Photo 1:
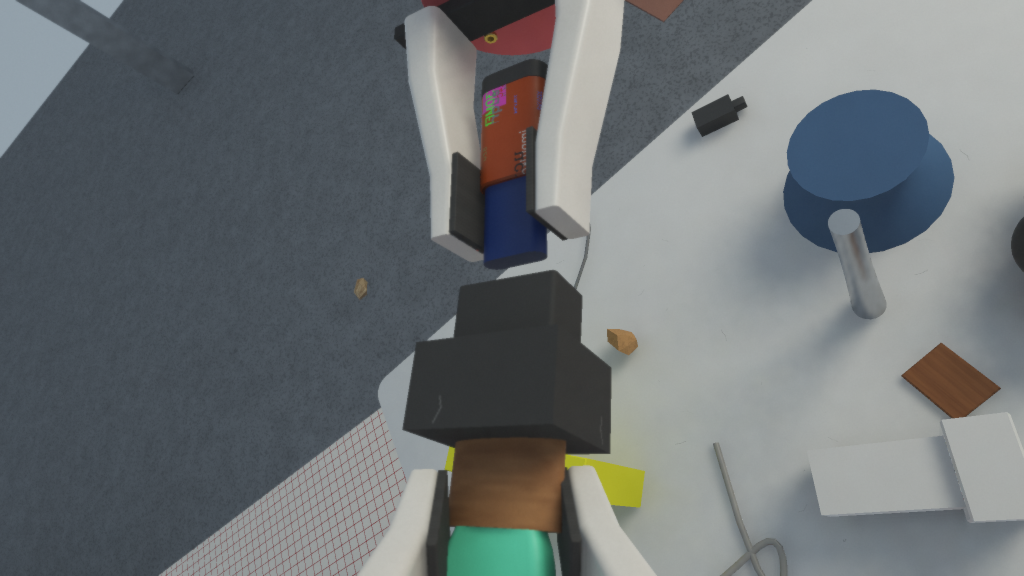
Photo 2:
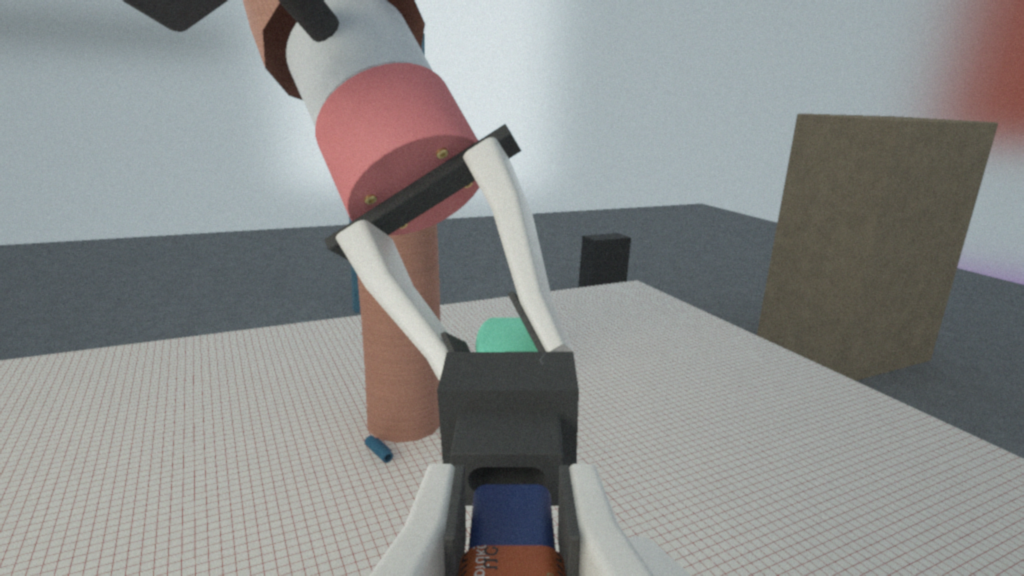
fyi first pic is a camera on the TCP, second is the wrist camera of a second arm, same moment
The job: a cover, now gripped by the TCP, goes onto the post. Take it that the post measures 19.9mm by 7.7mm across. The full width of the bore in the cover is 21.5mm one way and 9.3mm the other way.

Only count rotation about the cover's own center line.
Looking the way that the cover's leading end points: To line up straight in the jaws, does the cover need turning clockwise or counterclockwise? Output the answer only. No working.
clockwise
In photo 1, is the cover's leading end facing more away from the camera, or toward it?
away
